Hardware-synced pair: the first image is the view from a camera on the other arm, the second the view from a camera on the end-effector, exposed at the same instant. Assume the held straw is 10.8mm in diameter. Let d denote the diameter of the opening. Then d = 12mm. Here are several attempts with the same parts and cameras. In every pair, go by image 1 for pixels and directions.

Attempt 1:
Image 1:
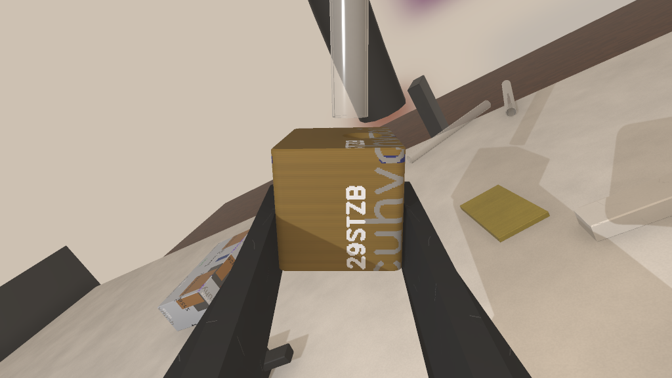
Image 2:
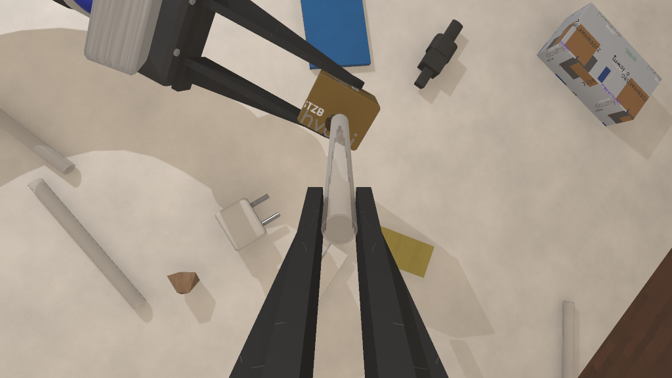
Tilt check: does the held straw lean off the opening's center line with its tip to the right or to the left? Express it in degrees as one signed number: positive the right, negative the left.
0.0
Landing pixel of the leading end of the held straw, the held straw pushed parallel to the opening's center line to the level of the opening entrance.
(350, 134)
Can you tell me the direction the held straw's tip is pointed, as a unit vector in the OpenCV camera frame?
[0.02, 0.96, 0.28]
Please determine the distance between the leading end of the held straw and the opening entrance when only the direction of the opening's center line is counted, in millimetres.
5 mm

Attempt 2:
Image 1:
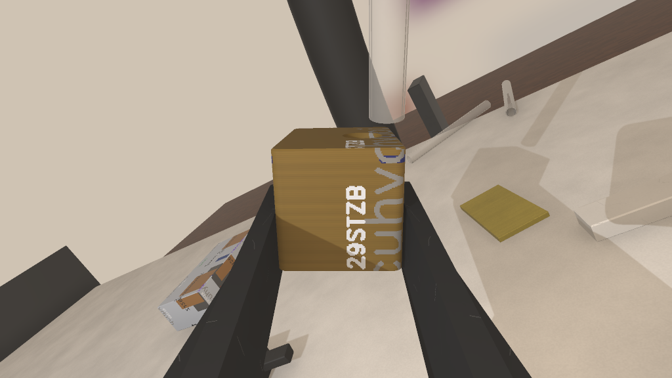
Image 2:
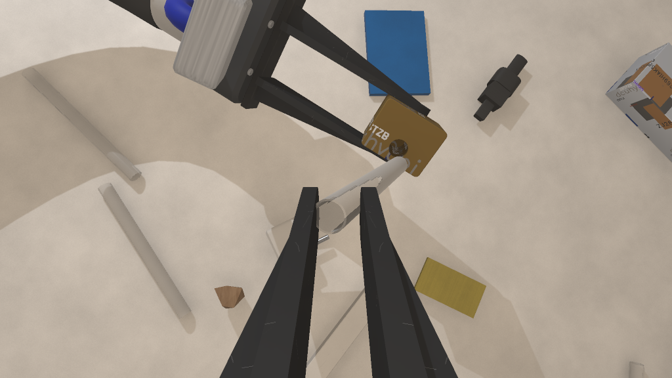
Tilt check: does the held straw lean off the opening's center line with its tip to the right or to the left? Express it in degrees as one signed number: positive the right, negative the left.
+0.3
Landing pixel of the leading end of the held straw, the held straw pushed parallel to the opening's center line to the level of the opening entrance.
(386, 132)
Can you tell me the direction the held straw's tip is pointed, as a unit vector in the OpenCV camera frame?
[0.05, 0.86, 0.51]
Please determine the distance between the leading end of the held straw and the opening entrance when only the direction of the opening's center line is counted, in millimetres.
5 mm

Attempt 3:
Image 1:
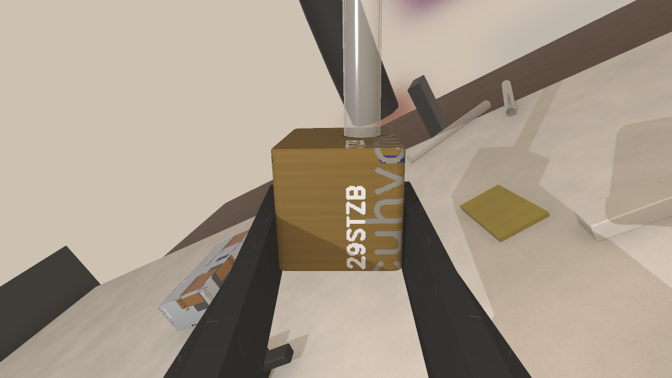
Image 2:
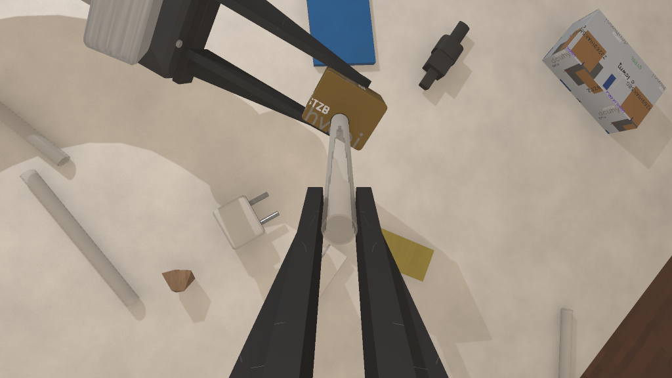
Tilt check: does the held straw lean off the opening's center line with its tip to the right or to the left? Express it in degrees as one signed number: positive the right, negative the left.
0.0
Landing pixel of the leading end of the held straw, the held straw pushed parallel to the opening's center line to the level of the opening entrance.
(362, 135)
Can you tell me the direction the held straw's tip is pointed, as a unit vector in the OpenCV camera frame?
[0.02, 0.96, 0.28]
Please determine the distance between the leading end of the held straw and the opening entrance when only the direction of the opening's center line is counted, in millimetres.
0 mm
